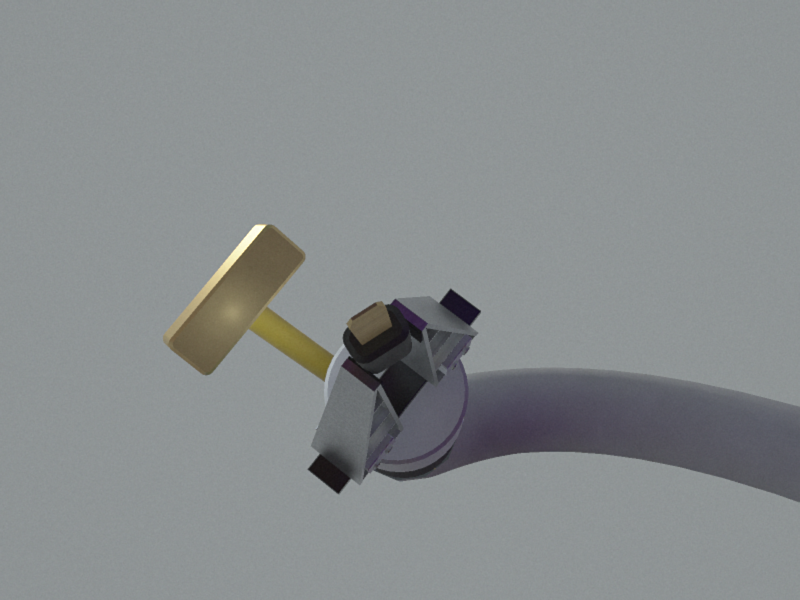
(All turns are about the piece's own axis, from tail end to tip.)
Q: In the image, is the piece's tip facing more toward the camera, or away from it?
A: Toward

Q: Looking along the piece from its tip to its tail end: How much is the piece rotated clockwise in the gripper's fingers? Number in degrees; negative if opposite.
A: 20
